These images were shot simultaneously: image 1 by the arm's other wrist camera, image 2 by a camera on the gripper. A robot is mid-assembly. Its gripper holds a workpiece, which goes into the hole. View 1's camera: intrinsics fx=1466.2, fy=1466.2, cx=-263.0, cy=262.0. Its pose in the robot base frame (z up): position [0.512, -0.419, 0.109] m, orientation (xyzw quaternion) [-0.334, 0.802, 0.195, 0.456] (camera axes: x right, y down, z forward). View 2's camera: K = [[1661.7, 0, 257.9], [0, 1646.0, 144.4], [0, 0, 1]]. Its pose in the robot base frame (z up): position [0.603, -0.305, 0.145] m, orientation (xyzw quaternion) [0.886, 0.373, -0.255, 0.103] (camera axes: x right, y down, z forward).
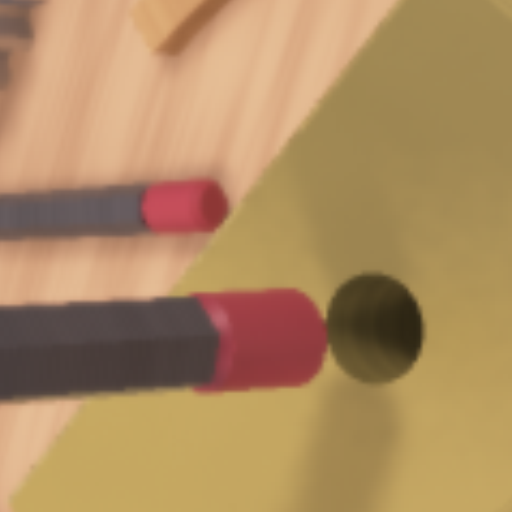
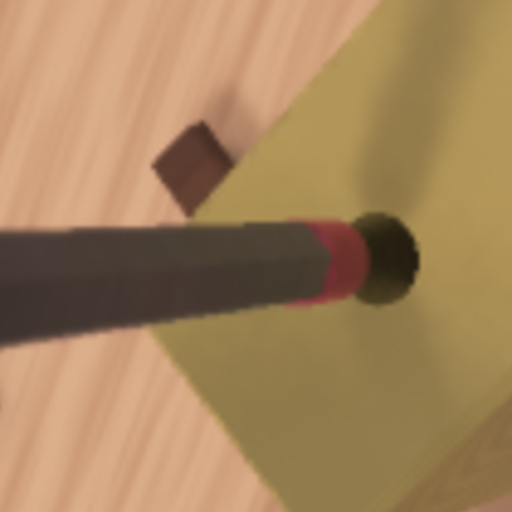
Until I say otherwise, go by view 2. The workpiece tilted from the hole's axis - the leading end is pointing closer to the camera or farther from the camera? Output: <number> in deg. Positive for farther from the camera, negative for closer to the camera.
+10
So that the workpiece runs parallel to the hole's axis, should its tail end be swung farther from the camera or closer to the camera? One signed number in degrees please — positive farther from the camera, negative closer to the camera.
+10
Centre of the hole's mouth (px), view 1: [372, 328]
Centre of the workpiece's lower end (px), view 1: [301, 336]
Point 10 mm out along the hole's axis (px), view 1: [286, 332]
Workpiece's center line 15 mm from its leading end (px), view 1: [133, 347]
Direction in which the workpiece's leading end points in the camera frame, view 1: [0.94, -0.03, 0.35]
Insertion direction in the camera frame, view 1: [0.86, -0.01, 0.51]
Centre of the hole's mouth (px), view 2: [376, 259]
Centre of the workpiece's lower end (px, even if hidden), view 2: [332, 260]
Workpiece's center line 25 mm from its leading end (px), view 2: [221, 270]
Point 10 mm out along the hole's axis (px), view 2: [323, 265]
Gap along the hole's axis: 8.3 mm
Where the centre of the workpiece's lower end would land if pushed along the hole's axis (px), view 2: [376, 255]
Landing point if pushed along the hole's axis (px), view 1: [372, 333]
